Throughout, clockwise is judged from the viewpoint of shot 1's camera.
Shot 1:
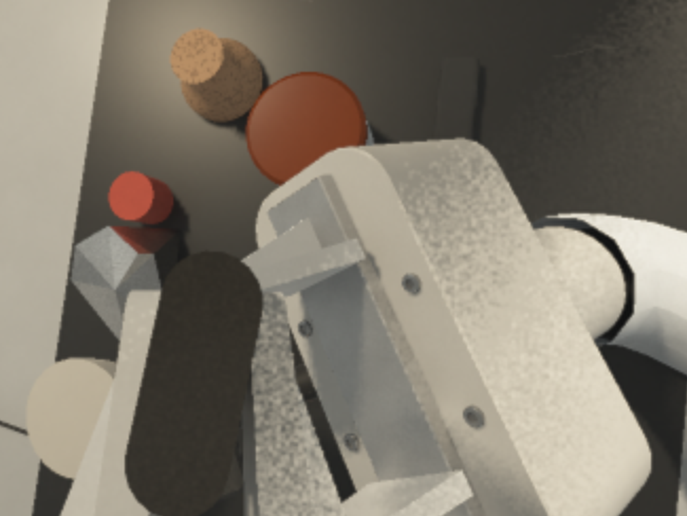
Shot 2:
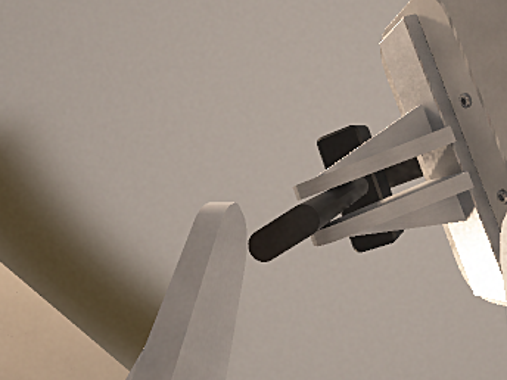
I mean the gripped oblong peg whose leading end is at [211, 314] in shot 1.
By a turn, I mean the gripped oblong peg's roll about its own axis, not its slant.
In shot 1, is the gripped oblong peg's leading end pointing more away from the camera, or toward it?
away
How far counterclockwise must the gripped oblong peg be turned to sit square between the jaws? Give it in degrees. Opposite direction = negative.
12
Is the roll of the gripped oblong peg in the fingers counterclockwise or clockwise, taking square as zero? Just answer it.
clockwise
